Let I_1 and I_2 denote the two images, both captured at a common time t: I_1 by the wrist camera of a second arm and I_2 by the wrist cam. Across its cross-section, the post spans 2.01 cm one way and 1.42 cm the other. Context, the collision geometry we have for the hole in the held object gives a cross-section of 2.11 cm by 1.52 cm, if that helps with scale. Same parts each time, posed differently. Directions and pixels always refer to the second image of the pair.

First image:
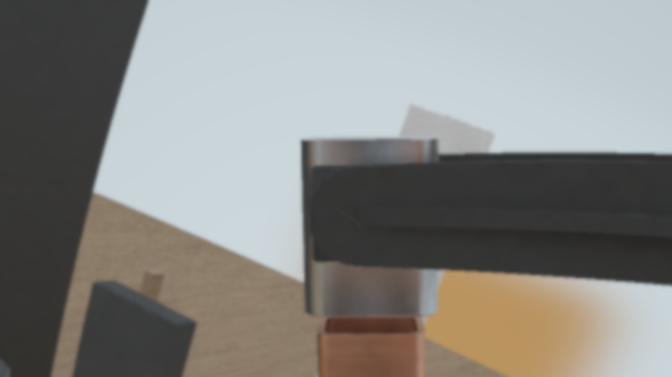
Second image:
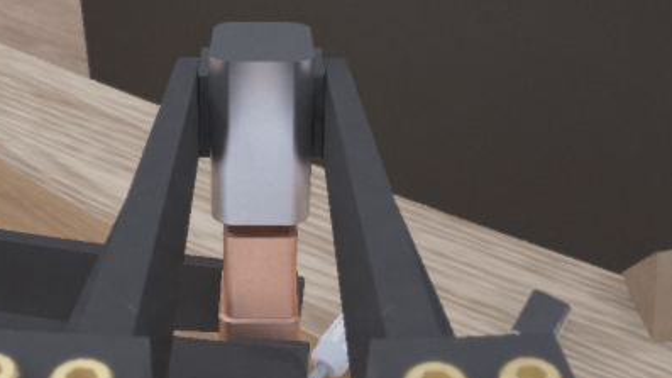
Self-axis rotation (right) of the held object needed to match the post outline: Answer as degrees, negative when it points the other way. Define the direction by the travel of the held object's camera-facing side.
0

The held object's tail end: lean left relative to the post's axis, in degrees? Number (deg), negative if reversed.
0

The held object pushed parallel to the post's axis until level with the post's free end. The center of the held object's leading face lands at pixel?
[260, 212]

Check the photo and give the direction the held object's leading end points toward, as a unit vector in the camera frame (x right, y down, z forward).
[-0.01, 0.95, 0.31]

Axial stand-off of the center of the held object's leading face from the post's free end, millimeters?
3.8 mm

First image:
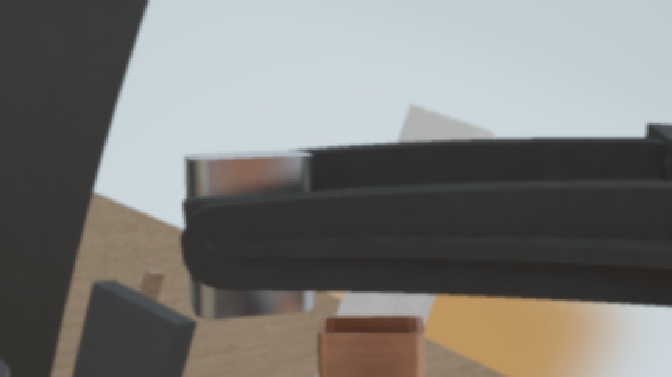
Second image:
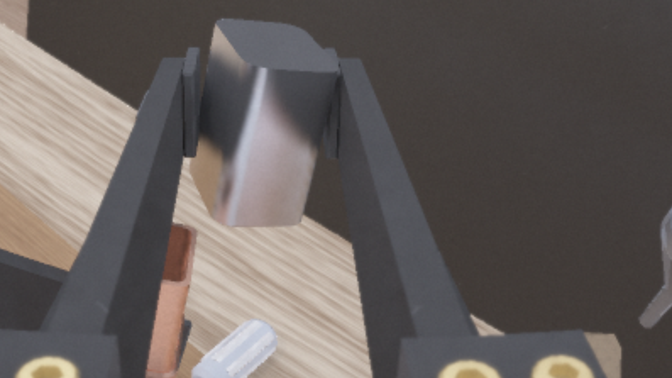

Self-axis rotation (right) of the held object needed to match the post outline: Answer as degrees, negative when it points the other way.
-18

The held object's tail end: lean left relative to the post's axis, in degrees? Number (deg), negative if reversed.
1

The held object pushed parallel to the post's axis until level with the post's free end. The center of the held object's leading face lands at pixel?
[242, 196]

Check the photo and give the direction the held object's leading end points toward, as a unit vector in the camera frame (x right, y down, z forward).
[-0.19, 0.92, 0.34]

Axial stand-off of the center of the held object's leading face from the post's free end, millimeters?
0.5 mm

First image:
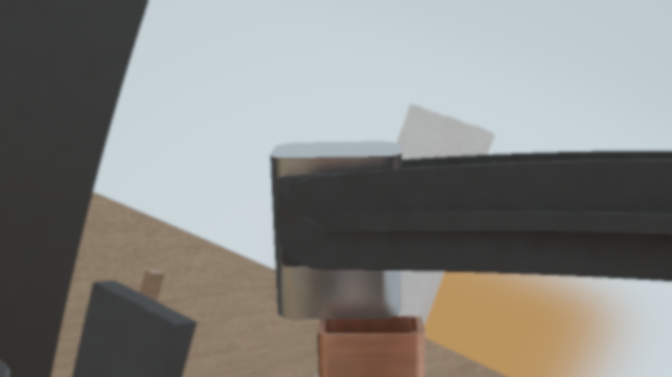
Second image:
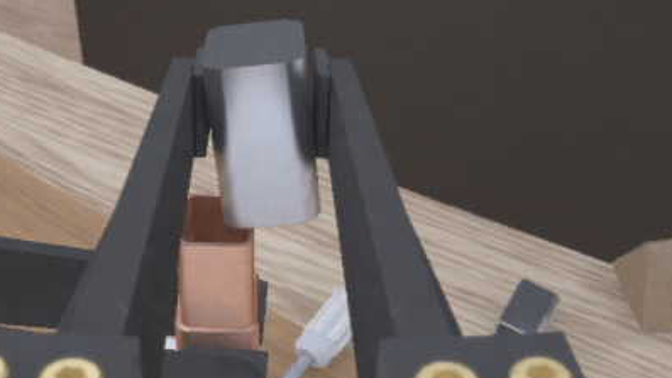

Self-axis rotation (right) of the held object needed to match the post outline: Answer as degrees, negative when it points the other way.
0

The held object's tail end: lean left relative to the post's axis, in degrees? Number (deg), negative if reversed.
7

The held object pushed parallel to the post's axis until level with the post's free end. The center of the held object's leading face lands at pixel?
[271, 203]

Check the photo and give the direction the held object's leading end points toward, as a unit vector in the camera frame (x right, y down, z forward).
[0.11, 0.94, 0.33]

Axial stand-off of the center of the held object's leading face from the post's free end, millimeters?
1.7 mm
